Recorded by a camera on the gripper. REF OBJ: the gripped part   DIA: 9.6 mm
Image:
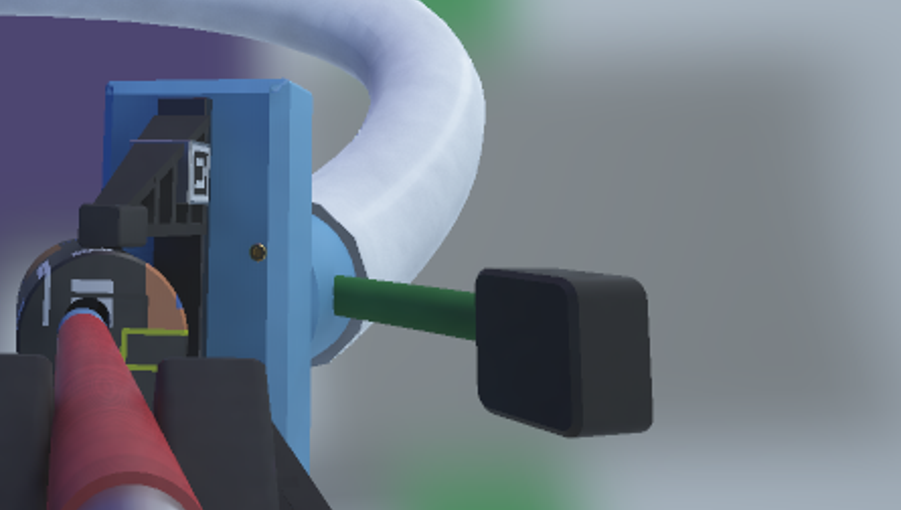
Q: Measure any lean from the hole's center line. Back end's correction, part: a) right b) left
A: a
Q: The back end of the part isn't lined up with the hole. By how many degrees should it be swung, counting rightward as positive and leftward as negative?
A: +3°
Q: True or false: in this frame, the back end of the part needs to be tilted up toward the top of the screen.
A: False
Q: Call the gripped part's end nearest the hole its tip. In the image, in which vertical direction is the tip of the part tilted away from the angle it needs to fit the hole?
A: Down
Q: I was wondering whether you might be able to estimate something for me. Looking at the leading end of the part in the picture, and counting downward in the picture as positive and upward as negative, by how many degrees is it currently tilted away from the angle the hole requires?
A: +3°
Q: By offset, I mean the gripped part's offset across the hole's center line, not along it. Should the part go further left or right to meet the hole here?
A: right
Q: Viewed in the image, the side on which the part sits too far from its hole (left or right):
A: Left
